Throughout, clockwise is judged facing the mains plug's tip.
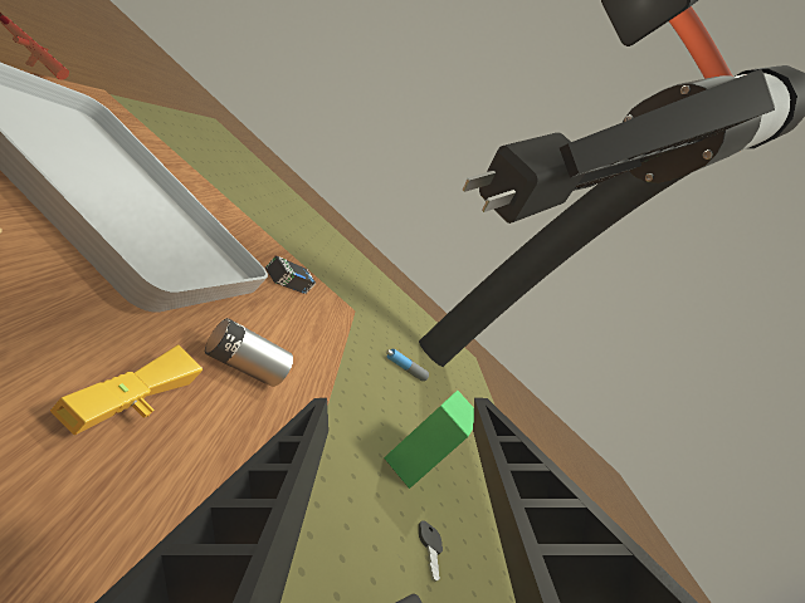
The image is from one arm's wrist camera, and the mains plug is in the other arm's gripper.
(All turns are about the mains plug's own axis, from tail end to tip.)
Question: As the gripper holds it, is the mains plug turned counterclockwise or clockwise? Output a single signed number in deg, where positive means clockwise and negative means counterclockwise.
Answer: -30
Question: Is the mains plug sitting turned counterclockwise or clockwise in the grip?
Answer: counterclockwise
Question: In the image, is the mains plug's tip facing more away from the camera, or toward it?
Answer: toward
